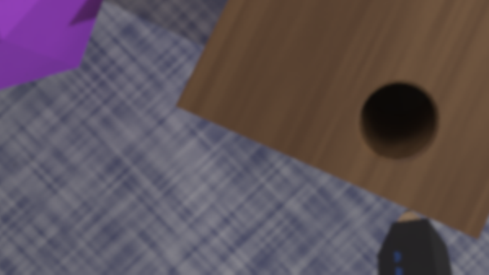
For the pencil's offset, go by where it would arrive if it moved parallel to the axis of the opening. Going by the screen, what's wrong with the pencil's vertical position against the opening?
It's low
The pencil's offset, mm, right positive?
2 mm
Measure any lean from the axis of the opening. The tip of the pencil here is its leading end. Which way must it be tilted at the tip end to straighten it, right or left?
right
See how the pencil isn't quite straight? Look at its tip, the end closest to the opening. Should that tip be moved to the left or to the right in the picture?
Right
